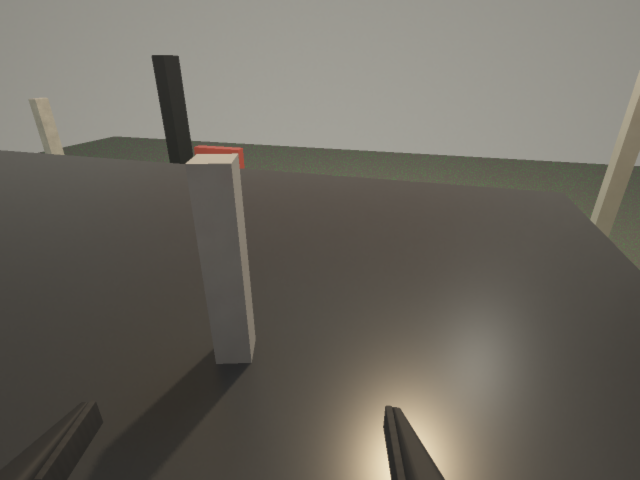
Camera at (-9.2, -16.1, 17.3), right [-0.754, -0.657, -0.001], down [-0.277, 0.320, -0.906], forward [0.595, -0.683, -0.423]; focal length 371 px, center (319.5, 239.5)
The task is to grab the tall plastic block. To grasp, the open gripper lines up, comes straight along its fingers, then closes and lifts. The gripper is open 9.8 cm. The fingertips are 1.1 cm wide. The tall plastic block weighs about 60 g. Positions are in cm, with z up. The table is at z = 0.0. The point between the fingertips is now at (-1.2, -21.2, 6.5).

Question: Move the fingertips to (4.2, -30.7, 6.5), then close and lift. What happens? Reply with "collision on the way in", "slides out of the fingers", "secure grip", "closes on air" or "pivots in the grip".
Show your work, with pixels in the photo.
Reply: Open fingertips: (231, 262) and (393, 263)
Their height above the table: 6.5 cm
Way in: a finger hits the tall plastic block at (217, 281).
Answer: collision on the way in

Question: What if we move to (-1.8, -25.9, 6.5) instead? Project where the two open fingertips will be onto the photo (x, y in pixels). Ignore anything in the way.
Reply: (224, 348) and (456, 351)

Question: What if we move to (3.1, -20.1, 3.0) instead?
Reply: (53, 428) and (277, 432)
